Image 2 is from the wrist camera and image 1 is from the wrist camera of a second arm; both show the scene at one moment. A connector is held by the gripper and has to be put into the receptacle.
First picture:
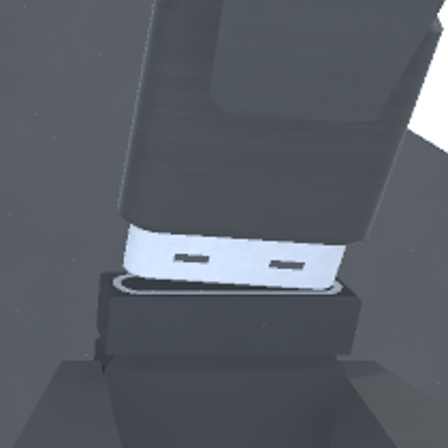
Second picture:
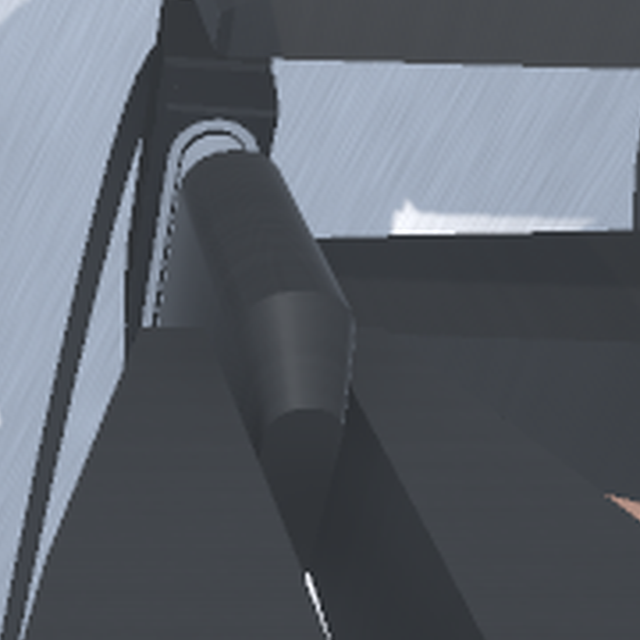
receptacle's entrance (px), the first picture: (226, 284)
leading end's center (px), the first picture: (227, 274)
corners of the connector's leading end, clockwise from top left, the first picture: (121, 257), (322, 270), (336, 292), (127, 278)
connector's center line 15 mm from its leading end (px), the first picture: (261, 147)
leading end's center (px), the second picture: (195, 264)
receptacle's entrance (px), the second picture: (195, 256)
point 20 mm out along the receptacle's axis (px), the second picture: (201, 398)
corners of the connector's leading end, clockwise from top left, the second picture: (184, 135), (249, 135), (205, 379), (147, 378)
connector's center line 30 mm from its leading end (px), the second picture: (271, 475)
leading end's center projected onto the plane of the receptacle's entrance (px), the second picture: (195, 257)
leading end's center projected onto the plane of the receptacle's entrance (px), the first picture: (226, 283)

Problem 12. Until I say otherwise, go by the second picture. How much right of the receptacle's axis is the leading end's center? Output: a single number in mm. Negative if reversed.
0.0

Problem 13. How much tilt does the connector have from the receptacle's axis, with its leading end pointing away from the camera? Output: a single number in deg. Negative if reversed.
2.6

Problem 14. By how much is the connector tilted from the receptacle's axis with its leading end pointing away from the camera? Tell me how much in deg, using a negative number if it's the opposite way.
2.6

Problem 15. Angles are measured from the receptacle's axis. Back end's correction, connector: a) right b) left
b

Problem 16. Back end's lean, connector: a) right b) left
a
